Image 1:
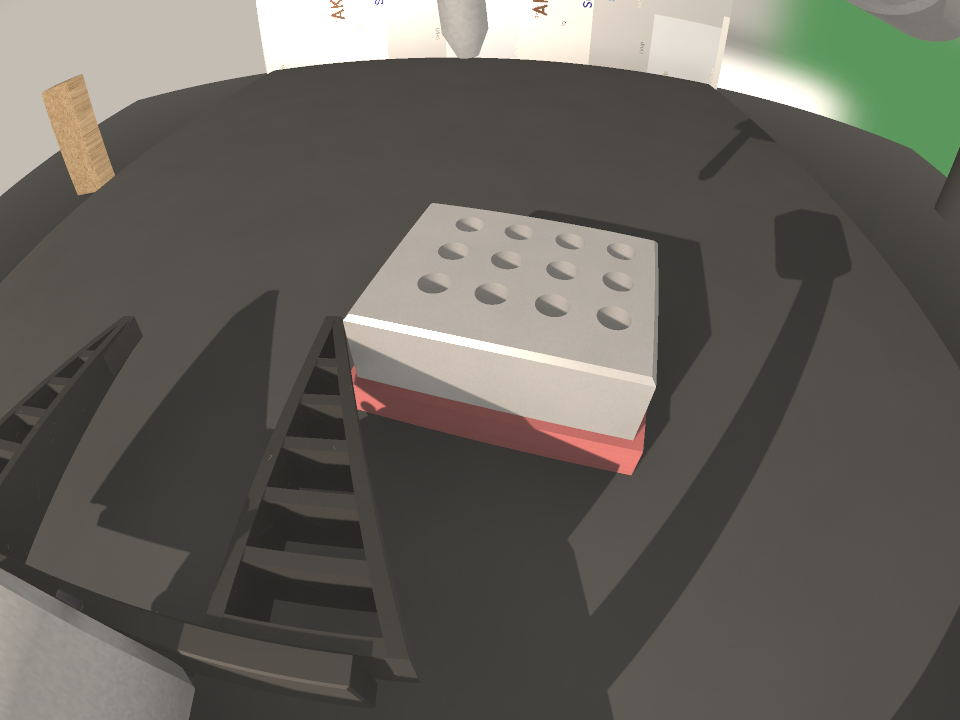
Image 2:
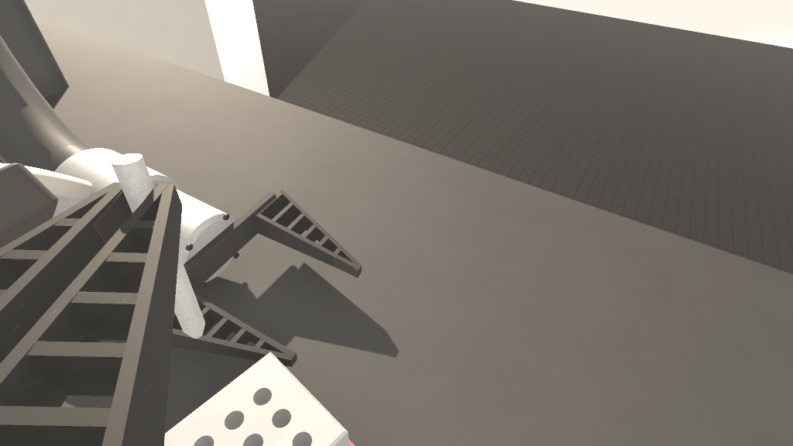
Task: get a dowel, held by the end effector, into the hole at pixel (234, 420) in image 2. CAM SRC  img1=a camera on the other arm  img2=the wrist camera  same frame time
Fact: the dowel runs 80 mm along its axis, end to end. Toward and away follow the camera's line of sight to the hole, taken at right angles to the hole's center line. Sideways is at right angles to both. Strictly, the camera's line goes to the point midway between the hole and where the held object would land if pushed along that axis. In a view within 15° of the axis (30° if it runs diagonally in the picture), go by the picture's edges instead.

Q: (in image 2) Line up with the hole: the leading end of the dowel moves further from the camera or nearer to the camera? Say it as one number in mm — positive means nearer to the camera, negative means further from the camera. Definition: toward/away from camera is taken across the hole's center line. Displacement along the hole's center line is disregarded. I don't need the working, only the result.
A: 8.2
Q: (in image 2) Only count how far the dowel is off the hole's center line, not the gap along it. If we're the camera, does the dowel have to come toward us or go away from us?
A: toward us
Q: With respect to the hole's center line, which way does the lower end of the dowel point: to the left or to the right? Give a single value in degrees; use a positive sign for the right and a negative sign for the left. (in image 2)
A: -3.3
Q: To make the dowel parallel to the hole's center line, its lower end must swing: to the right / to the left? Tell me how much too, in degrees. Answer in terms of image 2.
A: Right, 3.3°
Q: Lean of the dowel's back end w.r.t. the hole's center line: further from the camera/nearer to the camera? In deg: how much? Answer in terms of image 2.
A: Further, 7.4°
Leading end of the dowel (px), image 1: (468, 55)
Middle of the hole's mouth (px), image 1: (492, 293)
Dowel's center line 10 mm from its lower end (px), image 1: (462, 6)
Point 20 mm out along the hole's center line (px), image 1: (493, 230)
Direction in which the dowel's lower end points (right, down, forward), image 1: [0.10, 0.62, 0.78]
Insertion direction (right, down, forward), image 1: [-0.01, 0.69, 0.72]
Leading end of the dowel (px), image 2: (197, 334)
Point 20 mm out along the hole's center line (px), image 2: (224, 402)
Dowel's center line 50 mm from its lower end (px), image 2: (158, 237)
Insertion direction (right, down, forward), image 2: [-0.03, 0.75, 0.66]
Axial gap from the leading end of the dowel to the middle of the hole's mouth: 64.2 mm
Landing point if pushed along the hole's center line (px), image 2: (232, 404)
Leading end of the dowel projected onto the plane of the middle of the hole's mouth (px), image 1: (470, 308)
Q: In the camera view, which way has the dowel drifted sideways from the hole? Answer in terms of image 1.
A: To the left
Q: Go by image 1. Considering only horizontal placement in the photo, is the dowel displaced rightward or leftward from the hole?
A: It's displaced leftward.
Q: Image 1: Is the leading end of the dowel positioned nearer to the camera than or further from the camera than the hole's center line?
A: Nearer
